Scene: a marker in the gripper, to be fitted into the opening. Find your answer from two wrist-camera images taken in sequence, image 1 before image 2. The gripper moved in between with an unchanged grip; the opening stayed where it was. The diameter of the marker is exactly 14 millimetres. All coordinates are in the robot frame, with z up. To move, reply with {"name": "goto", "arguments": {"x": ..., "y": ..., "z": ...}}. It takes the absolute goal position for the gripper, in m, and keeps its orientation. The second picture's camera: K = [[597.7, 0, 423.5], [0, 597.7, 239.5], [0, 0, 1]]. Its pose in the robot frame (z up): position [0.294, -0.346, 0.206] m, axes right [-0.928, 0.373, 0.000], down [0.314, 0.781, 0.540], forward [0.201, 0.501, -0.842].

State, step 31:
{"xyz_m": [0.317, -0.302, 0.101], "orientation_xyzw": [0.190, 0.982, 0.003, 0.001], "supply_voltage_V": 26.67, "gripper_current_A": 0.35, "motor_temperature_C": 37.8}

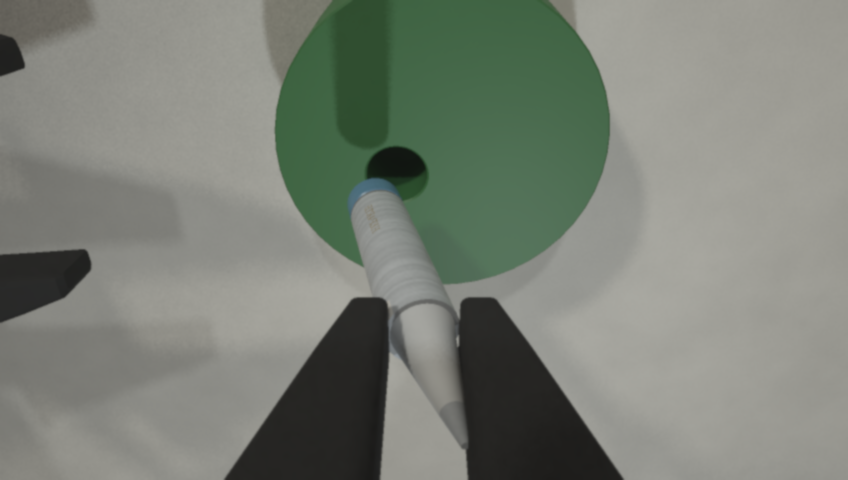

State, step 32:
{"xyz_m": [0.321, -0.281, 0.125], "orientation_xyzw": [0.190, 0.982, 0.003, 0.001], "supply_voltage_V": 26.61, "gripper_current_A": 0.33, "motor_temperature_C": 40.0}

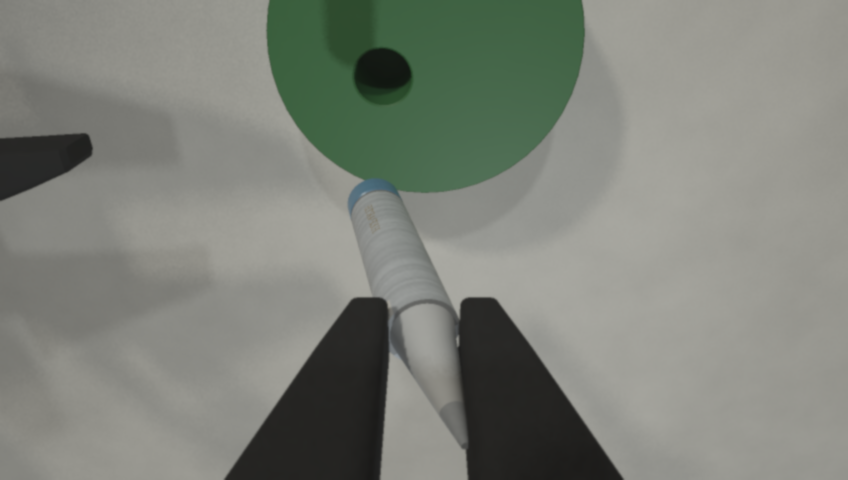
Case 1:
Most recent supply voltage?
26.61 V
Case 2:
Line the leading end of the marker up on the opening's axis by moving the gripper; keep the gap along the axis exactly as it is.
{"name": "goto", "arguments": {"x": 0.313, "y": -0.299, "z": 0.125}}
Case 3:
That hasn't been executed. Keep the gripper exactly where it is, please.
{"name": "goto", "arguments": {"x": 0.321, "y": -0.281, "z": 0.125}}
